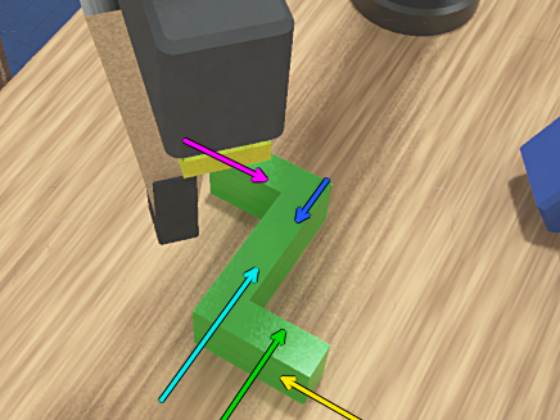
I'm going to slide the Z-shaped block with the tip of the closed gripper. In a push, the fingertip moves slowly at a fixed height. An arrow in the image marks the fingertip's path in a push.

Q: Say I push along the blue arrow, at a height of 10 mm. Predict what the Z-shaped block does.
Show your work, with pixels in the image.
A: The push goes from (327, 179) to (297, 220).
In the image, it goes mostly down.
The center of mass is at (264, 261). Projected to the push's height, it's at (263, 267).
The push's line passes through the center of mass.
Pushing down, through the center of mass, slides it with almost no turn.
Answer: It slides along with almost no turn.
